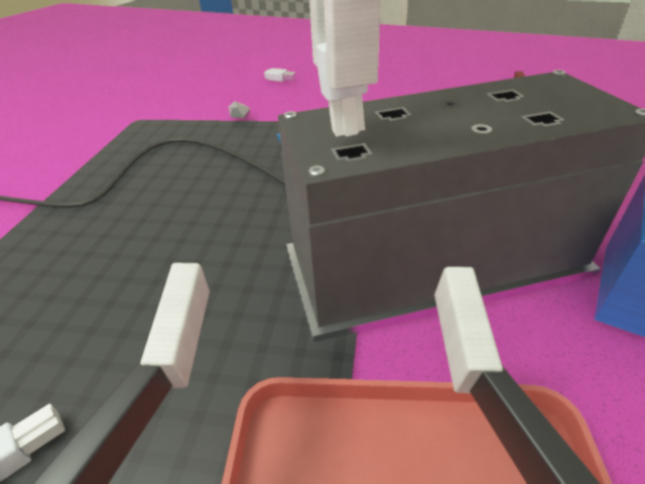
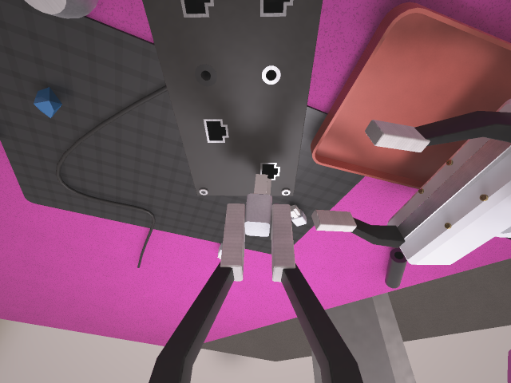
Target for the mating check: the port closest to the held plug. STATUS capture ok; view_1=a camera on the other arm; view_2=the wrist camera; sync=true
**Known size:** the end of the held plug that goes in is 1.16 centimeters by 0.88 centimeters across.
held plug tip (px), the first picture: (348, 130)
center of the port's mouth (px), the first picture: (351, 151)
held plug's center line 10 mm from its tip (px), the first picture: (345, 105)
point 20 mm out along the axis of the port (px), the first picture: (351, 103)
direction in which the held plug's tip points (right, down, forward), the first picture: [0.15, 0.78, 0.61]
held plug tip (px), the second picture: (261, 180)
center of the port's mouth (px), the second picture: (268, 171)
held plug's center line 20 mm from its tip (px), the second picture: (259, 209)
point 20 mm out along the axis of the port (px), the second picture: (268, 197)
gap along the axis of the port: 7 mm
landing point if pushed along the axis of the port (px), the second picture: (261, 171)
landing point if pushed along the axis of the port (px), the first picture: (348, 147)

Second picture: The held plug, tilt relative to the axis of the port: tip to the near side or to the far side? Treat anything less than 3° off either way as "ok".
near side

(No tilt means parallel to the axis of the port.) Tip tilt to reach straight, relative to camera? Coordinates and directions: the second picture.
4° away from the camera.

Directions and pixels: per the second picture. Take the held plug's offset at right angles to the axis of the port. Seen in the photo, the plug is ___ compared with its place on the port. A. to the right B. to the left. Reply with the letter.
B

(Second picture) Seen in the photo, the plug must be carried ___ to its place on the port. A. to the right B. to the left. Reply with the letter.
A

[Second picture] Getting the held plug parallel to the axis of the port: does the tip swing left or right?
left

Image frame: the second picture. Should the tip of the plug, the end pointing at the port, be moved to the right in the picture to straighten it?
No

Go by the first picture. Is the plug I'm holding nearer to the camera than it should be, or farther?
It's farther than it should be.
